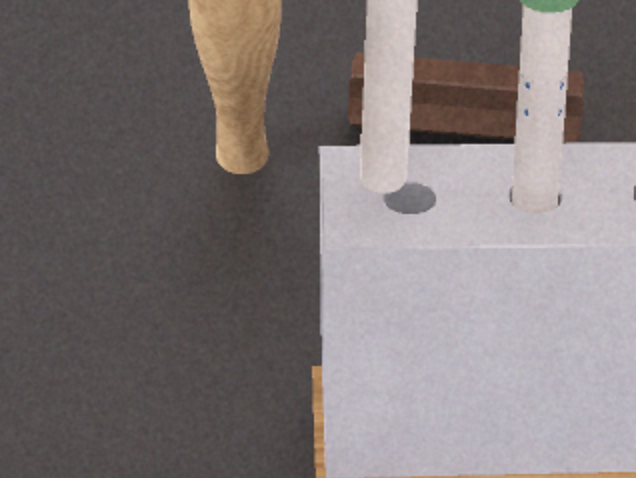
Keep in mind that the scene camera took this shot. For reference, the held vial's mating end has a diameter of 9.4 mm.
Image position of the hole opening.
(409, 197)

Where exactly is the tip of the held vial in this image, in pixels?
(383, 180)

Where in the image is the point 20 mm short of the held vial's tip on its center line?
(387, 96)

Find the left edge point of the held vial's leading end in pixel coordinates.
(361, 179)

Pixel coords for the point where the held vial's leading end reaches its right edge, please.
(404, 181)

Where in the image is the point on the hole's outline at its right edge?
(436, 197)

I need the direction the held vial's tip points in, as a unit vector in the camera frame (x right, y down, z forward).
[-0.08, 0.71, 0.70]

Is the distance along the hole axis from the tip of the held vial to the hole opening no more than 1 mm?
No

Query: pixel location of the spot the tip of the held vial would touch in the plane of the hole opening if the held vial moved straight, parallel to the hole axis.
(382, 206)

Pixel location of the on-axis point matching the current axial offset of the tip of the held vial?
(410, 171)

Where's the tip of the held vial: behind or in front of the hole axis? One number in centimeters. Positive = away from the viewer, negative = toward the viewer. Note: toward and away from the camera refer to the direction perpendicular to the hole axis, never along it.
-0.33

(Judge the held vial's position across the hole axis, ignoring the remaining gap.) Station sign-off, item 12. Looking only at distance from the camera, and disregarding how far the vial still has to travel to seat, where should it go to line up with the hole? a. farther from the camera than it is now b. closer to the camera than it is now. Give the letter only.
a

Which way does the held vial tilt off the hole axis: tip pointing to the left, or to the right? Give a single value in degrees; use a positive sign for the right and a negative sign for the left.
-2

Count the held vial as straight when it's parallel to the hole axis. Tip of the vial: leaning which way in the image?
Left

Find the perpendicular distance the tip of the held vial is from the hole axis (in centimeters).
0.64
